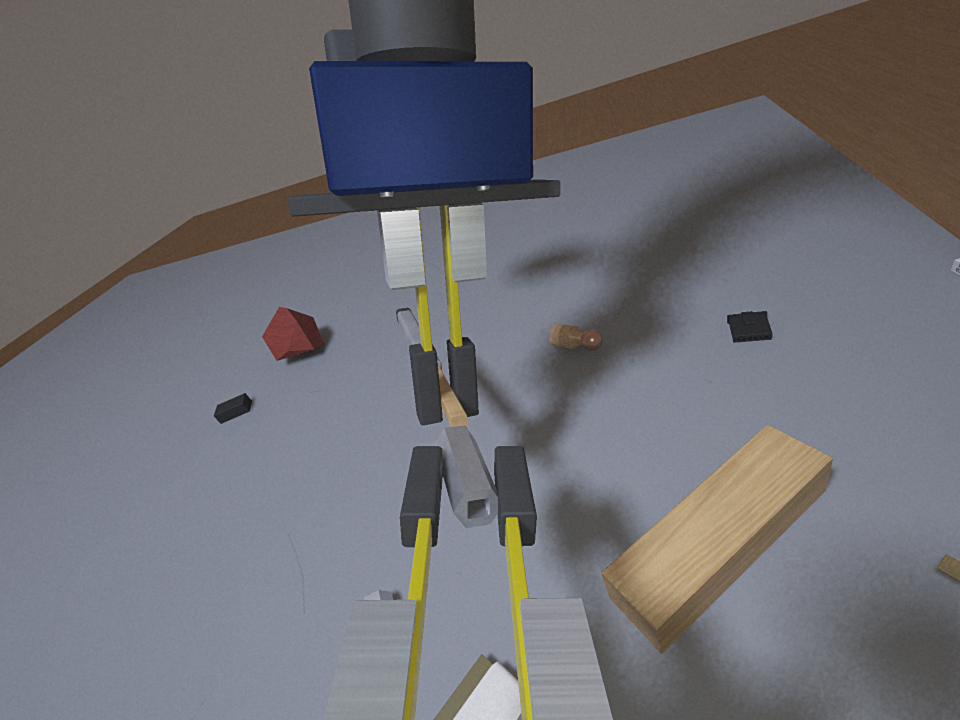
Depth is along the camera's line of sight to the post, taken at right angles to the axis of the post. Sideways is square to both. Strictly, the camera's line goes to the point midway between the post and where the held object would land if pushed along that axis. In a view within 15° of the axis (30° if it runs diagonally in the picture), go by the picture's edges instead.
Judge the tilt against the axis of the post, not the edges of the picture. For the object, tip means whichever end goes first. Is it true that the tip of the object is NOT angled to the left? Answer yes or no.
yes
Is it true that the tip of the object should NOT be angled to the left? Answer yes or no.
no
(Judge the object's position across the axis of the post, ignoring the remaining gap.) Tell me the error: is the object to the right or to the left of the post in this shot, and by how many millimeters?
To the left, 4.8 millimeters
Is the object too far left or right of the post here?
left
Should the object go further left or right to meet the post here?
right
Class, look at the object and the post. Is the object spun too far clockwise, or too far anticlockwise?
clockwise
